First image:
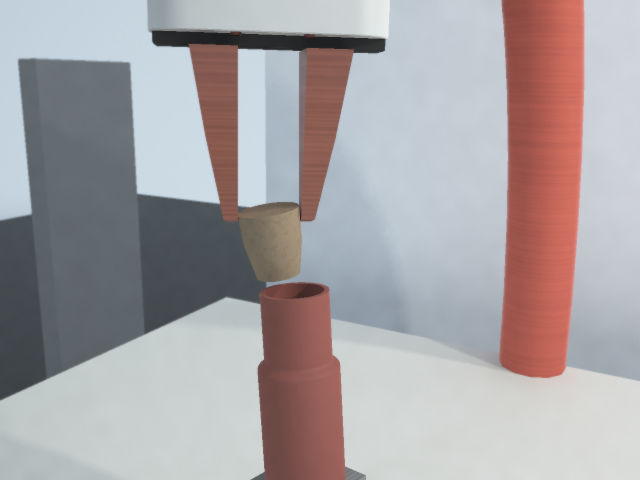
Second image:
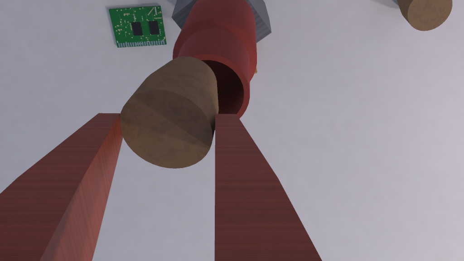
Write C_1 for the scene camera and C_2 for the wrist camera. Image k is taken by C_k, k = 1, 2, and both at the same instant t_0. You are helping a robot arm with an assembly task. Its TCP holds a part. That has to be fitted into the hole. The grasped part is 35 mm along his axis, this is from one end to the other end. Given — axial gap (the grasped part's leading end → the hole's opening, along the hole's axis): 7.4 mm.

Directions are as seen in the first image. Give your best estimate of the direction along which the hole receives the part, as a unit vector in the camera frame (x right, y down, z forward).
[0.05, 0.98, 0.18]

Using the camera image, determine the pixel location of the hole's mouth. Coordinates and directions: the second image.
[208, 94]

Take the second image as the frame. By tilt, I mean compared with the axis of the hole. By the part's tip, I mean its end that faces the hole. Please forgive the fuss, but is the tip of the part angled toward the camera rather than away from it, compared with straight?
Yes

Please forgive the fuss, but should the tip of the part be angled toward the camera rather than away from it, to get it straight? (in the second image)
No

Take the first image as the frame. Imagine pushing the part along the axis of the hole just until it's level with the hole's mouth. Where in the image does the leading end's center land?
[279, 287]

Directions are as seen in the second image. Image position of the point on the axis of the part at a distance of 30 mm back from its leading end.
[169, 122]

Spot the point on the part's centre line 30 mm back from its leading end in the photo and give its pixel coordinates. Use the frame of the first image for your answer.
[269, 219]

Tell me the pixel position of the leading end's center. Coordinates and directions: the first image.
[278, 274]

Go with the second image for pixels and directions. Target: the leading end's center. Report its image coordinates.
[189, 82]

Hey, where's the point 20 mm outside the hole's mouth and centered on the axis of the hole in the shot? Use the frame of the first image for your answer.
[292, 253]

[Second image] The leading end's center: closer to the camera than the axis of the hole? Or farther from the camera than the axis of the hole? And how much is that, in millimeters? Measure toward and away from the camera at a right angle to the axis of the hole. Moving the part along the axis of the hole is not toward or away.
closer, 6.6 mm

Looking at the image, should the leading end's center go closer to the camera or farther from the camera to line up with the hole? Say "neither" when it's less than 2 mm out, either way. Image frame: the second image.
farther

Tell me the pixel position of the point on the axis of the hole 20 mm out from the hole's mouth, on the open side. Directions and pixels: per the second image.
[203, 116]

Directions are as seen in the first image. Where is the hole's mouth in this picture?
[294, 290]

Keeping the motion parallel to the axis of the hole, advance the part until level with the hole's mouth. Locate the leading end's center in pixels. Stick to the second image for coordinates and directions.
[191, 75]

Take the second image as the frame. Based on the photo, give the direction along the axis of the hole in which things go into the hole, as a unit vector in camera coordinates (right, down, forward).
[0.03, -0.50, 0.86]

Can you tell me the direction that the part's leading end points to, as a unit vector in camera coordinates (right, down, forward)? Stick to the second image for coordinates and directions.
[0.14, -0.56, 0.81]

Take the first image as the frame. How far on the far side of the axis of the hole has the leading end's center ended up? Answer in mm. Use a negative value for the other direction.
7.9

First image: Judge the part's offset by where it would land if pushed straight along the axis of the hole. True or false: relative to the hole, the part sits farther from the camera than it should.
True
